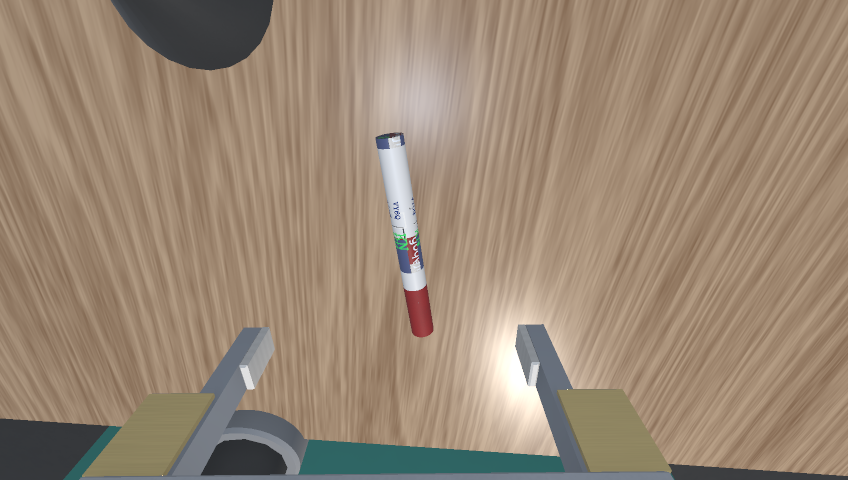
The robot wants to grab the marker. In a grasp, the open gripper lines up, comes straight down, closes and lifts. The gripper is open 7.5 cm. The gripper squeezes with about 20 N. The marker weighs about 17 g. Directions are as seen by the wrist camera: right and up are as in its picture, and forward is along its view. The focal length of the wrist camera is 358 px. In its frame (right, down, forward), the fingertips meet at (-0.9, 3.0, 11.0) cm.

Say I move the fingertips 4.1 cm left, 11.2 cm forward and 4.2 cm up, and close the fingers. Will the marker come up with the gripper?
No.

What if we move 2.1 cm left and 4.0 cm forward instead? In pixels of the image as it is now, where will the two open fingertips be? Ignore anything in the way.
(263, 311) and (441, 309)

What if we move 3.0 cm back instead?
(215, 374) and (551, 371)

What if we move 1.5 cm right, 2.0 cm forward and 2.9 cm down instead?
(337, 401) and (544, 399)

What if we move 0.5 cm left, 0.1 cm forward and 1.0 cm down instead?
(259, 367) and (500, 365)

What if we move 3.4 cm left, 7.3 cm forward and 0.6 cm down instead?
(267, 310) and (413, 308)

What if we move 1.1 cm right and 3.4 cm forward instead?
(336, 314) and (522, 312)

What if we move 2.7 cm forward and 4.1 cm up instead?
(302, 211) and (497, 208)
